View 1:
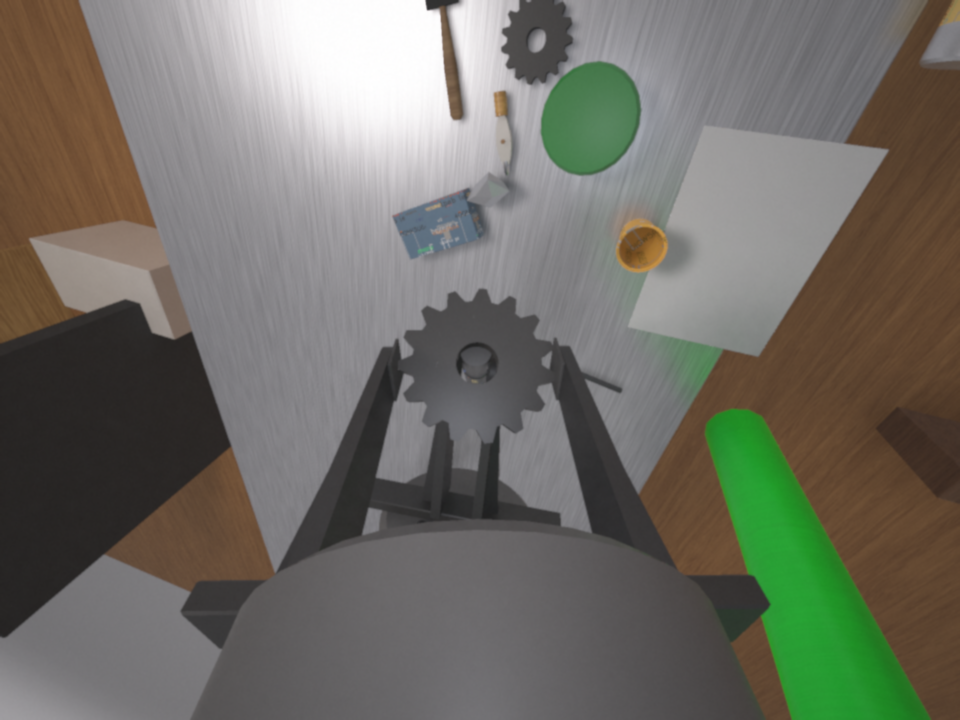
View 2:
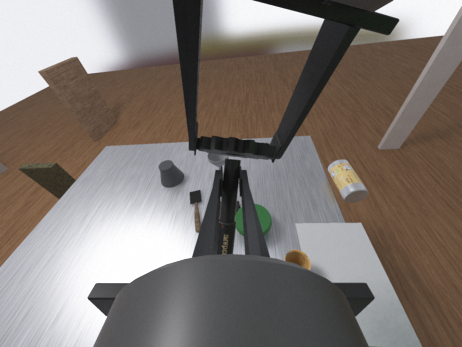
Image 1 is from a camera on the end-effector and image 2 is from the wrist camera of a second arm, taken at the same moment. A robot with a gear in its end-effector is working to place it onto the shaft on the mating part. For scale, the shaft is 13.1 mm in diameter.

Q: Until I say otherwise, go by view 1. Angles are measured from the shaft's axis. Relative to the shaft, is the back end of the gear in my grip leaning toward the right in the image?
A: Yes
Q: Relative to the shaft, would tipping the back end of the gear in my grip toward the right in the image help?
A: No
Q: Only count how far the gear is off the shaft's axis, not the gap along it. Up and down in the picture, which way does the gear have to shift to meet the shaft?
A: Up
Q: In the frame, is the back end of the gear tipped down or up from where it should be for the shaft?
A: up
